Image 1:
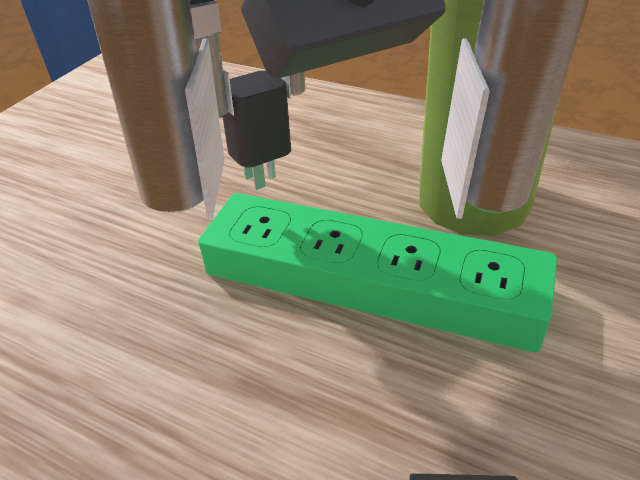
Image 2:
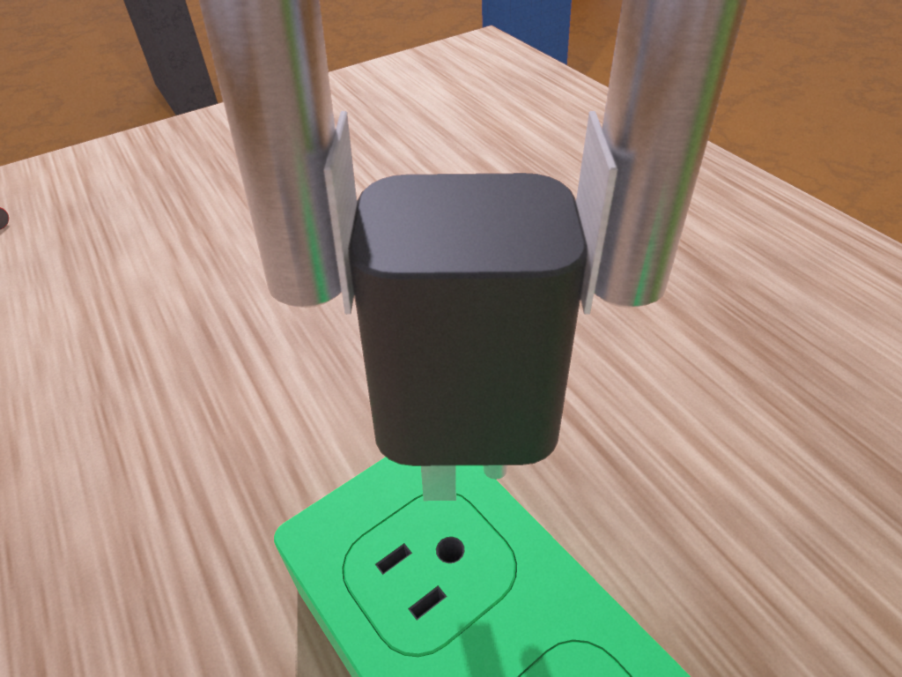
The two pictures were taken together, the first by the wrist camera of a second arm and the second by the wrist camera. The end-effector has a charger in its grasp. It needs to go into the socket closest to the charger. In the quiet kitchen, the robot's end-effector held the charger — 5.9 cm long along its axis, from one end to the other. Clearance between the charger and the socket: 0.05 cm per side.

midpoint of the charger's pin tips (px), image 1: [263, 180]
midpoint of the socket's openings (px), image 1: [260, 225]
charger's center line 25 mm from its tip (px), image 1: [258, 142]
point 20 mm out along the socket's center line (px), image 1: [256, 199]
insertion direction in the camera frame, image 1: [0.05, 0.74, 0.67]
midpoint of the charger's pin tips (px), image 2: [465, 471]
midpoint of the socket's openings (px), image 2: [429, 565]
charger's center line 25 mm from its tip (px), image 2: [466, 386]
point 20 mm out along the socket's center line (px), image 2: [421, 519]
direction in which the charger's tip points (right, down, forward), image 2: [0.01, 0.73, 0.68]
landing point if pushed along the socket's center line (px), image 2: [469, 533]
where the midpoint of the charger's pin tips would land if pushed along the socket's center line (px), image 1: [267, 213]

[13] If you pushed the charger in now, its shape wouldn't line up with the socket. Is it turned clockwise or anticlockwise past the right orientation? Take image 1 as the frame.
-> It's turned clockwise past it.

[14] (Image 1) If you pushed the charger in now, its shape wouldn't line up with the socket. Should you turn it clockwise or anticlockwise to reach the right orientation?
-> Turn it anticlockwise.

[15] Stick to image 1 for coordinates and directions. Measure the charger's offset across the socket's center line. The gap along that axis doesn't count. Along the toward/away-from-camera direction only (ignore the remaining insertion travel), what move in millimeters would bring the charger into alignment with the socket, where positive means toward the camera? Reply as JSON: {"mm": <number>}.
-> {"mm": 10}

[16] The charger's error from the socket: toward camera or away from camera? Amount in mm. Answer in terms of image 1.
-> Away from camera, 10 mm.

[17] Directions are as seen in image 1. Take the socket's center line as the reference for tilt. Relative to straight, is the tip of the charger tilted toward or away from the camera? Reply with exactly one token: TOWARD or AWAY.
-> TOWARD

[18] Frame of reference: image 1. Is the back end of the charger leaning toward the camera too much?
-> No
